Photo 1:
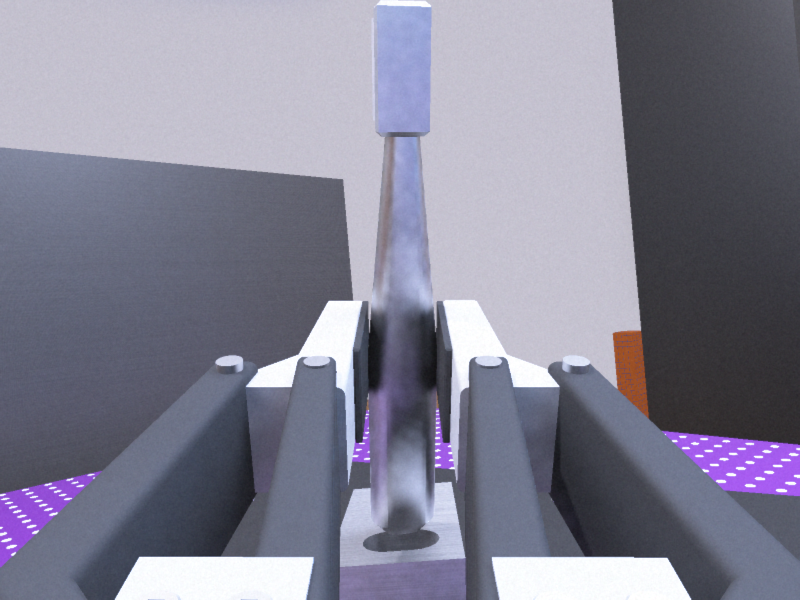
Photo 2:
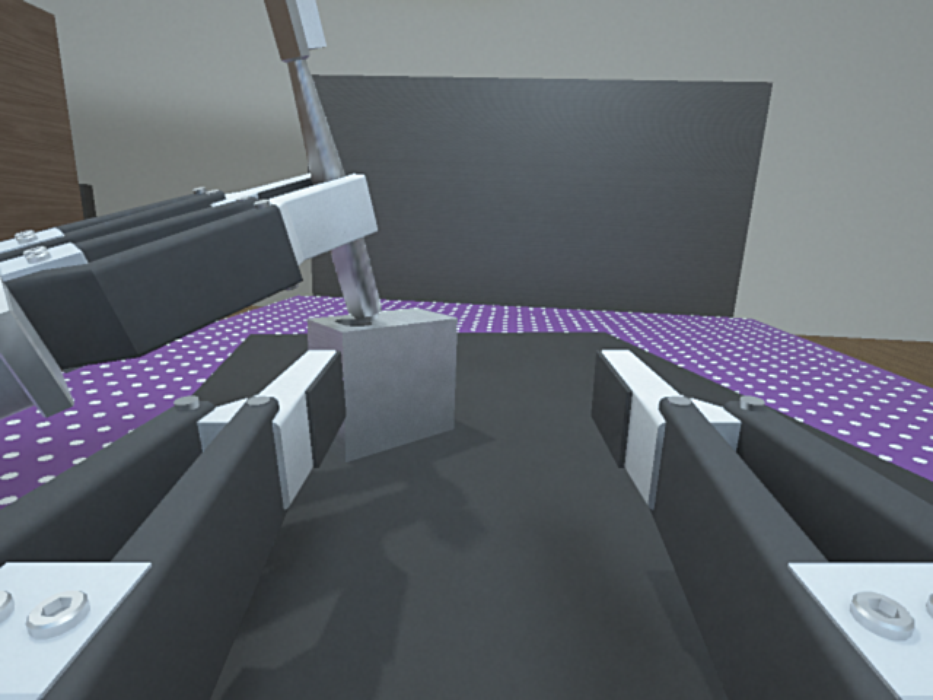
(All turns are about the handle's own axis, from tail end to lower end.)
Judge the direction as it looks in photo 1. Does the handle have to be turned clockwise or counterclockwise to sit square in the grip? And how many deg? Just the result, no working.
clockwise, 12°

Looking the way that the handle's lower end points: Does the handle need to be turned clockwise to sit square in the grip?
yes

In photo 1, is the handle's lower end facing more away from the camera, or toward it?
away
